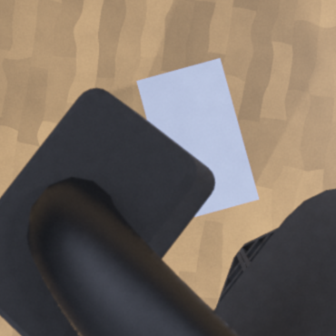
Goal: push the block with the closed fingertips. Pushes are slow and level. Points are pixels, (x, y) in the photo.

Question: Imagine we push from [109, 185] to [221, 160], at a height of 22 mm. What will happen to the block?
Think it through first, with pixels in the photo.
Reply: In the photo, it goes mostly right.
The center of mass is at [197, 140].
The push's line passes below the center of mass.
Pushing right, below the center of mass, turns it counterclockwise.
Answer: It slides, and turns counterclockwise by about 50° (seen from above).
